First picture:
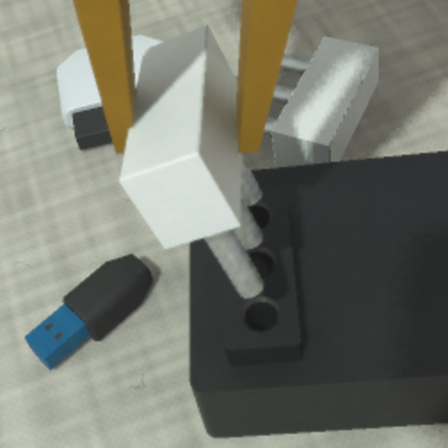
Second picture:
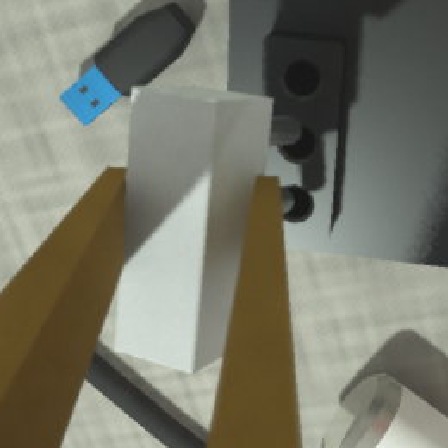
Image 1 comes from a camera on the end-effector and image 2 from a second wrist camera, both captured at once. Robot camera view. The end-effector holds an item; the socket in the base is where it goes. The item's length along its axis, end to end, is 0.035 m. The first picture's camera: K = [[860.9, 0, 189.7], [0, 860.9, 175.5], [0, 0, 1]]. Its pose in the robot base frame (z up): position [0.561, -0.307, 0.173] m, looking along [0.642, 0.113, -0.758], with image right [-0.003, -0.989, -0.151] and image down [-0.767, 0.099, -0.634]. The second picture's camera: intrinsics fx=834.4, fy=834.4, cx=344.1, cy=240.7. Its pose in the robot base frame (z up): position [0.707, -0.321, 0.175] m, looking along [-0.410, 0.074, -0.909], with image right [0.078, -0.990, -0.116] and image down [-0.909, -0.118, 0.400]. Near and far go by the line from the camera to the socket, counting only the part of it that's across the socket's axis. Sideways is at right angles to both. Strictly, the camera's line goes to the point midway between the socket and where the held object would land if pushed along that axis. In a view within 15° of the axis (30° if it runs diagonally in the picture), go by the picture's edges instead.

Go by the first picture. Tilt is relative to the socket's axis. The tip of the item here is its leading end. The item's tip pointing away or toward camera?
toward
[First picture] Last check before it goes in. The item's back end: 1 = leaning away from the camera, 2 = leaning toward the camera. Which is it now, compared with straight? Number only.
1
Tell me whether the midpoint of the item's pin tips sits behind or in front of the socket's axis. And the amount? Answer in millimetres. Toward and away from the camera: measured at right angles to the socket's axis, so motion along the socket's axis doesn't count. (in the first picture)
in front, 5.2 mm
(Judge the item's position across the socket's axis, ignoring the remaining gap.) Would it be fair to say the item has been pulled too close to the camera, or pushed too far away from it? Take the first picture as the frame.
pulled
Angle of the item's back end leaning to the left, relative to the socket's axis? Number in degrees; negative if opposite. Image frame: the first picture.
16
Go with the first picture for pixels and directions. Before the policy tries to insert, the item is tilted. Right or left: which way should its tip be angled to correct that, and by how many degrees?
Left, 16 degrees
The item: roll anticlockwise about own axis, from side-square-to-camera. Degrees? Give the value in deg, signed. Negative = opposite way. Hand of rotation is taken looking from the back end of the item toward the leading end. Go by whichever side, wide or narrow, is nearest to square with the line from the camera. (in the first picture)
-20
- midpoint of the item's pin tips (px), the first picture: [251, 239]
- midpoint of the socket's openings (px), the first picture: [257, 262]
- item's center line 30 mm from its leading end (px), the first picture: [180, 118]
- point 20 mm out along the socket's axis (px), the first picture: [247, 202]
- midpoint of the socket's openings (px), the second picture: [297, 144]
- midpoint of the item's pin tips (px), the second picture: [280, 199]
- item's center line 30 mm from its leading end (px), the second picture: [182, 227]
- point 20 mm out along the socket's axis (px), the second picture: [277, 180]
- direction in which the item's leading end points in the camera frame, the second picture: [0.38, -0.17, 0.91]
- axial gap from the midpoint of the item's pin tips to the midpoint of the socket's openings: 15.4 mm
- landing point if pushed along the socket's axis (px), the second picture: [296, 170]
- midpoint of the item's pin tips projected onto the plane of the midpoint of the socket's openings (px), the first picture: [258, 284]
